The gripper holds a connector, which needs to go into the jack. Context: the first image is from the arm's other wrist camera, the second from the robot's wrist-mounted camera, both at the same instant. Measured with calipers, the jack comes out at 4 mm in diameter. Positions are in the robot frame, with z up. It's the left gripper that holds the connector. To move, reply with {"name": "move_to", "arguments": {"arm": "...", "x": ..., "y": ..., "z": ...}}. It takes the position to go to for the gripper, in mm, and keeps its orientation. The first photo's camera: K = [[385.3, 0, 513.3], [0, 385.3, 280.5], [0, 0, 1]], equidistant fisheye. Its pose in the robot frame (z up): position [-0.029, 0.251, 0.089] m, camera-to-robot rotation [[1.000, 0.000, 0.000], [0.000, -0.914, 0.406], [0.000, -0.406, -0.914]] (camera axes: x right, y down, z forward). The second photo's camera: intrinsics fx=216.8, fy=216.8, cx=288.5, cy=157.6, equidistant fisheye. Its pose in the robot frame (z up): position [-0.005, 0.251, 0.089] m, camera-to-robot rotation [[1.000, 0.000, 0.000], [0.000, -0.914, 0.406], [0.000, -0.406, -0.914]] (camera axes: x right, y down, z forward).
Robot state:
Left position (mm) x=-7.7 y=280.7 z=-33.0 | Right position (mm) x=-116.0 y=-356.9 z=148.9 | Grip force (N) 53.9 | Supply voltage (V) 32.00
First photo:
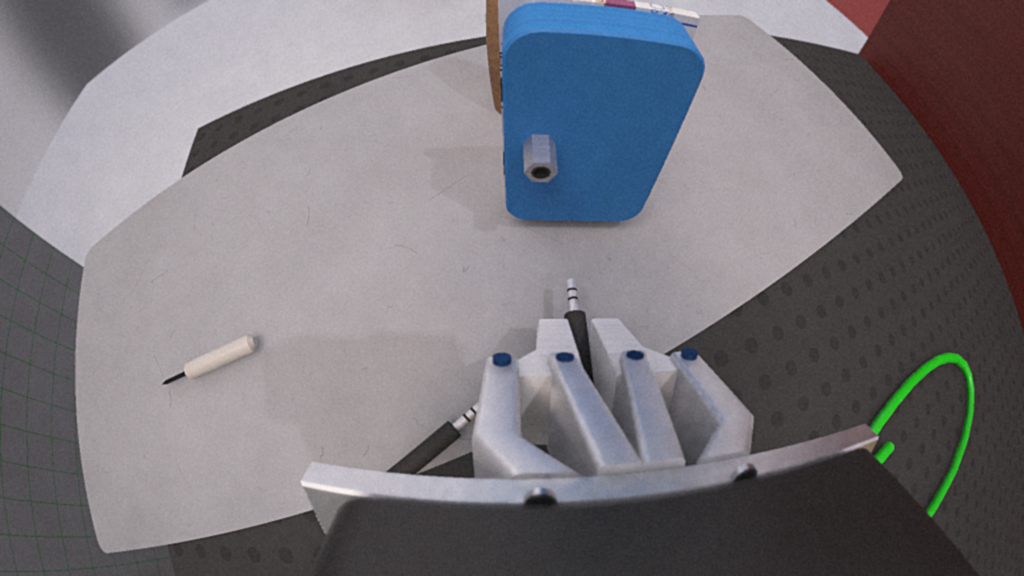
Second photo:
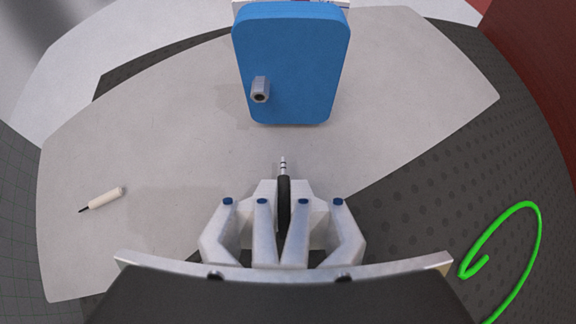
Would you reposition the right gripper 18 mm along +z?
{"name": "move_to", "arguments": {"arm": "right", "x": -116.0, "y": -356.9, "z": 166.9}}

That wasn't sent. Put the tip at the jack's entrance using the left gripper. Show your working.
Now at x=-7.7 y=280.7 z=-33.0
Move by x=-12.0 y=19.0 z=35.1
x: -7.7 - 12.0 = -19.7
y: 280.7 + 19.0 = 299.7
z: -33.0 + 35.1 = 2.1
So: {"name": "move_to", "arguments": {"arm": "left", "x": -19.7, "y": 299.7, "z": 2.1}}
